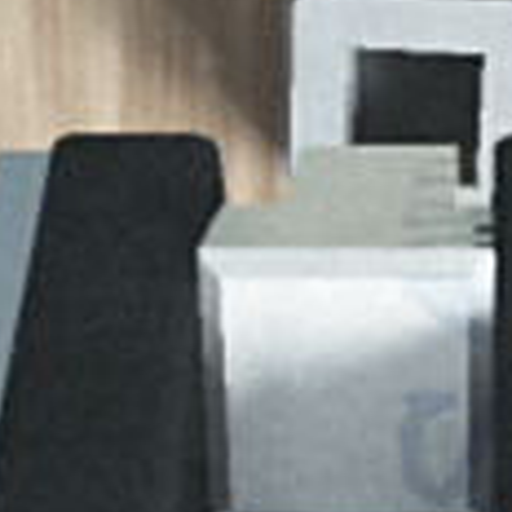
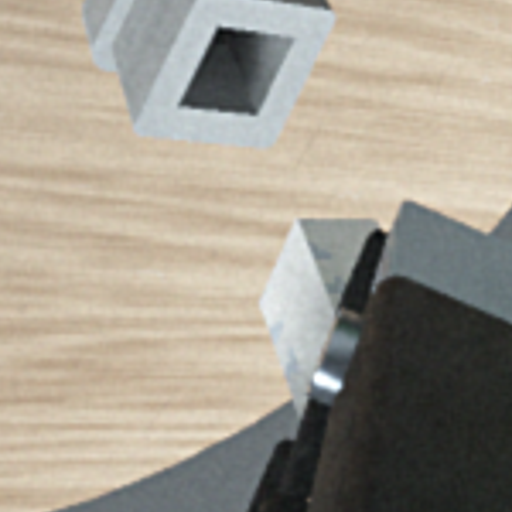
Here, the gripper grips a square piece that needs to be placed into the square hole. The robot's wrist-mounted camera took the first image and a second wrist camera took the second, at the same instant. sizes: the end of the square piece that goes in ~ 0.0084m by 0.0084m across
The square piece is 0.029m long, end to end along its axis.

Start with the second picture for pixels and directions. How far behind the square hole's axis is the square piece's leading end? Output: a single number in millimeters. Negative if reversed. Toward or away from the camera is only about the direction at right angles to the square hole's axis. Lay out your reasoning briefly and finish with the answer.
Leading end at (319, 260), square hole at (237, 71)
Gap along the axis ≈ 28.8 mm
Pushed straight in, it lands at (240, 63)
Its miss has a component of 5.7 px toward the viewer
Scale that way ≈ 7.35 px/mm
Offset = 5.7 / 7.35 = 0.8 mm
So: -0.8
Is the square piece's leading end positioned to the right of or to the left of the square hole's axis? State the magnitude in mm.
Right, 0.6 mm
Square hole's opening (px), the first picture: (413, 118)
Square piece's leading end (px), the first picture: (380, 220)
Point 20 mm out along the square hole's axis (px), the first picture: (403, 183)
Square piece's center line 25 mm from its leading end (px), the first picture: (353, 363)
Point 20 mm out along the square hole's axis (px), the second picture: (289, 201)
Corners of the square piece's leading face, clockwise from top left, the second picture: (296, 217), (377, 219), (341, 301), (259, 302)
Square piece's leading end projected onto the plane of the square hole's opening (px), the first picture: (399, 119)
